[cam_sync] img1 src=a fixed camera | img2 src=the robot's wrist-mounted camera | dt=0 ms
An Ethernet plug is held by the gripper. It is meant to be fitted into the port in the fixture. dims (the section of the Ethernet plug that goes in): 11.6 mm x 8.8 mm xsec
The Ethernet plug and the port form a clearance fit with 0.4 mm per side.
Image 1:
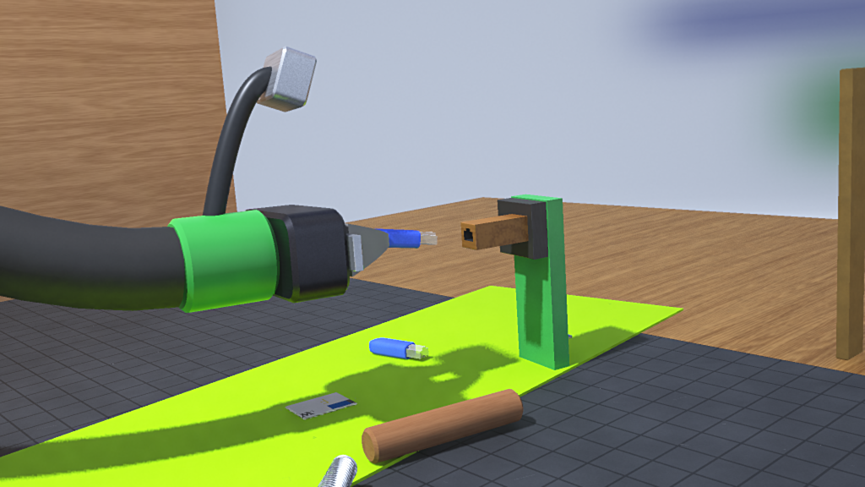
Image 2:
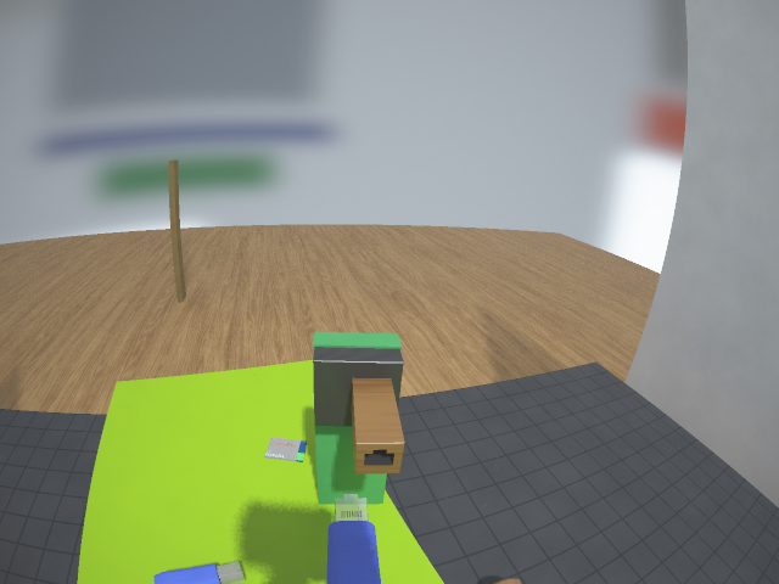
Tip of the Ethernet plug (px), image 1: [433, 239]
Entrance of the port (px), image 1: [468, 236]
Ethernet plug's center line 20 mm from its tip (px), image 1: [409, 239]
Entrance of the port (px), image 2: [379, 459]
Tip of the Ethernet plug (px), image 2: [350, 503]
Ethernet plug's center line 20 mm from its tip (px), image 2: [352, 542]
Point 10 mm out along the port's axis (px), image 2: [381, 477]
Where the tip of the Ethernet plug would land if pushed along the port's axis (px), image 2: [349, 461]
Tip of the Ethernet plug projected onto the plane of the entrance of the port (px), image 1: [459, 235]

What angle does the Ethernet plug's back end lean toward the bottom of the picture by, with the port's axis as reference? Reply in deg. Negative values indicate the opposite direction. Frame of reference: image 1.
-10

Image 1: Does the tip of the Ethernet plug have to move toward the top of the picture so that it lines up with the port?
No

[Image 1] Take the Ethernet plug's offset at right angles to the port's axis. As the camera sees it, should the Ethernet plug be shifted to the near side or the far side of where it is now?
the near side

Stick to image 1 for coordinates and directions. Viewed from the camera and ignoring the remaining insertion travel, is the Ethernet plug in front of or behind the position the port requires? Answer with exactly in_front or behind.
behind

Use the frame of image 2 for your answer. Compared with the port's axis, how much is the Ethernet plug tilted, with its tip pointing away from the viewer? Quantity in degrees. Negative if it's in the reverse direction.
10

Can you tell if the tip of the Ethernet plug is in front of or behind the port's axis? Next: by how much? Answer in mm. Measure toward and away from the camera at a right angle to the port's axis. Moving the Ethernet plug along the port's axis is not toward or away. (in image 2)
In front, 0.4 mm

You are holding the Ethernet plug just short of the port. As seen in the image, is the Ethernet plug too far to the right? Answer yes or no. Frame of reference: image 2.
No
